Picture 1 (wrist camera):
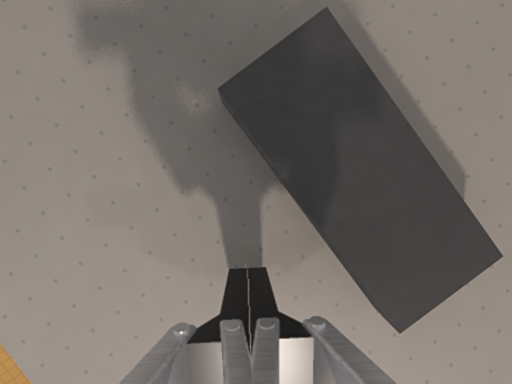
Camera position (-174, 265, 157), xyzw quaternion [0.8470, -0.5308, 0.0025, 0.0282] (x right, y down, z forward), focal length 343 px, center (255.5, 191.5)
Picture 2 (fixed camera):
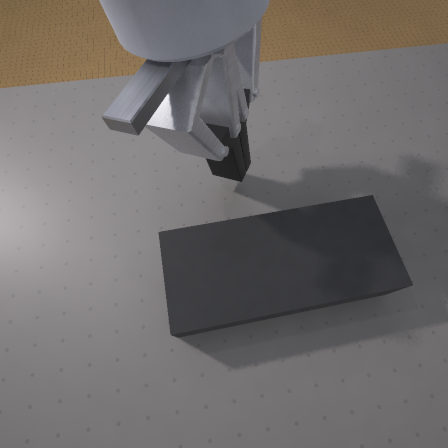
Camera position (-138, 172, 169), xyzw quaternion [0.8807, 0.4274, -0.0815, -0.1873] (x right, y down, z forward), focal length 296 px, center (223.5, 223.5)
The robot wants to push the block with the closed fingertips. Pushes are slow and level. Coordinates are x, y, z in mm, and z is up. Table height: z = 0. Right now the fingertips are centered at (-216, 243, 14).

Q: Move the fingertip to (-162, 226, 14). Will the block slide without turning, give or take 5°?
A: Yes

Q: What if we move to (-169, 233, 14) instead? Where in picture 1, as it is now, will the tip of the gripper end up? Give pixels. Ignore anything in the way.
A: (317, 199)
